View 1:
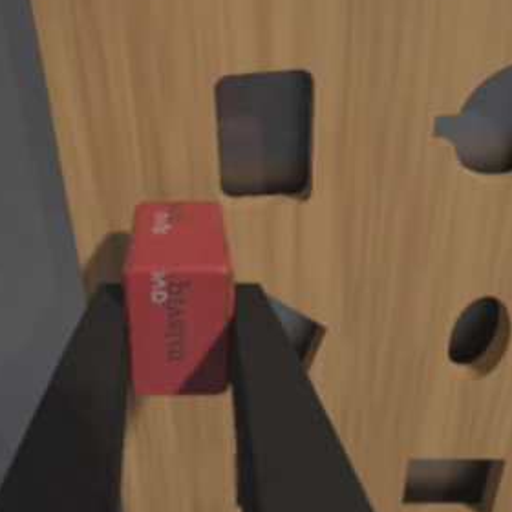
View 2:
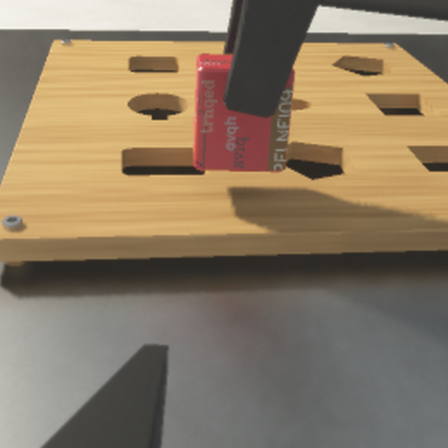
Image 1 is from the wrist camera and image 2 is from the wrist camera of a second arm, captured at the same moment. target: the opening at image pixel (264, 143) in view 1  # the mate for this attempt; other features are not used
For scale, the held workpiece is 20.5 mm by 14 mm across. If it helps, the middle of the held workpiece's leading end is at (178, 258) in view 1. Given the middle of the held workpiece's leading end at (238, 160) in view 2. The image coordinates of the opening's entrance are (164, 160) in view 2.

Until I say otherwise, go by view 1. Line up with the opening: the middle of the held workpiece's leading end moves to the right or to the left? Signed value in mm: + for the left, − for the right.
-13.3
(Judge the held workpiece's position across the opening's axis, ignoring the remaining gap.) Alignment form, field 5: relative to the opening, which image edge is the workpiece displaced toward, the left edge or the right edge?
Left edge
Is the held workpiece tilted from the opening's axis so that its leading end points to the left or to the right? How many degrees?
left, 4°
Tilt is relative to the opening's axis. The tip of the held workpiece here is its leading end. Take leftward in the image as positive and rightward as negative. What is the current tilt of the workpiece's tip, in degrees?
4°
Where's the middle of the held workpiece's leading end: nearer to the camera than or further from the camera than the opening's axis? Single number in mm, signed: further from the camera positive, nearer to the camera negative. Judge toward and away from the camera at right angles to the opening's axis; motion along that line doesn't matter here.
17.1
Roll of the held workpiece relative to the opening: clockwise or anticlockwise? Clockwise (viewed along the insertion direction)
clockwise
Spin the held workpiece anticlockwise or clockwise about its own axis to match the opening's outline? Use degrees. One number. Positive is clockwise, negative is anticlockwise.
-4
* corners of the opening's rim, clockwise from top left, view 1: (212, 76), (315, 67), (311, 204), (219, 209)
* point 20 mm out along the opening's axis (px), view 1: (272, 187)
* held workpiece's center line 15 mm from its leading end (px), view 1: (178, 305)
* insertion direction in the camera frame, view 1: [0.09, -0.50, 0.86]
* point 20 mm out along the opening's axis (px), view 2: (165, 86)
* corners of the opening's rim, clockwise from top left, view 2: (121, 148), (204, 147), (210, 174), (121, 175)
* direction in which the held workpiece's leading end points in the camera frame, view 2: [-0.03, 0.91, 0.40]
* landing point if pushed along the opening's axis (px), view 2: (235, 188)
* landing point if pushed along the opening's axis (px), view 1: (181, 239)
